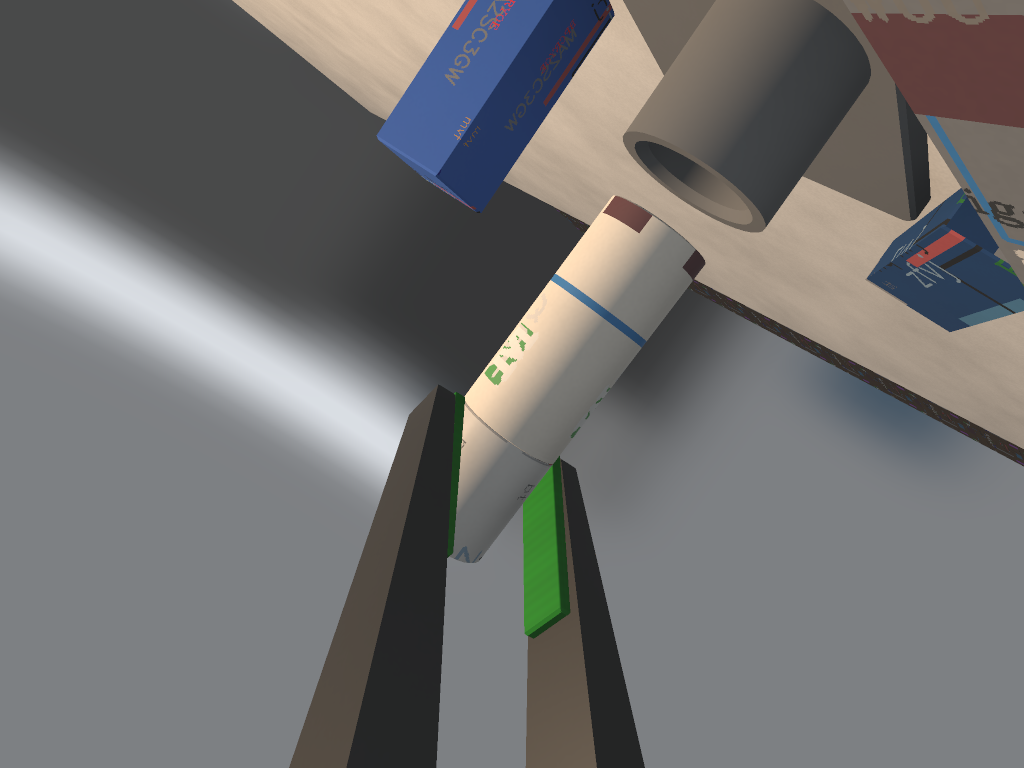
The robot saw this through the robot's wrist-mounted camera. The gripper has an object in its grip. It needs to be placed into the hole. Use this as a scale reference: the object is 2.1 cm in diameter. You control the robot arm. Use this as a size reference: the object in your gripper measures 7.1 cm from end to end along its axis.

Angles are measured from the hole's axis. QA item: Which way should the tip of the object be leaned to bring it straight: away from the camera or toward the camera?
The tip should be leaned 2° away from the camera.

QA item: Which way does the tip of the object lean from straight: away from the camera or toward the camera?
The tip leans 2° toward the camera.

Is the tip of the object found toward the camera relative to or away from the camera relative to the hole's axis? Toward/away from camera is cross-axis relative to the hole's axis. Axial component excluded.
Toward

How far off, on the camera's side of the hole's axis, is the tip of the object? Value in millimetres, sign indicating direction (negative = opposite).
1.8

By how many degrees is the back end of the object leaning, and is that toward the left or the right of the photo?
2°, toward the left.

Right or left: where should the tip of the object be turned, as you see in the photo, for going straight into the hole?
left

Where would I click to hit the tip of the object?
(659, 229)

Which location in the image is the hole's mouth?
(692, 183)

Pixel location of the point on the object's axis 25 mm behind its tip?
(576, 339)

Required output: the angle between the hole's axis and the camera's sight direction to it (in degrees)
76

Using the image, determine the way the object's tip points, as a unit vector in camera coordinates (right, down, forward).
[0.59, -0.80, -0.11]

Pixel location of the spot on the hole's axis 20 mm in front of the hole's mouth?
(629, 274)

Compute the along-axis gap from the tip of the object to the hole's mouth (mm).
10.4

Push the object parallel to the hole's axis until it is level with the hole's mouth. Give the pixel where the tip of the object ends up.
(693, 181)
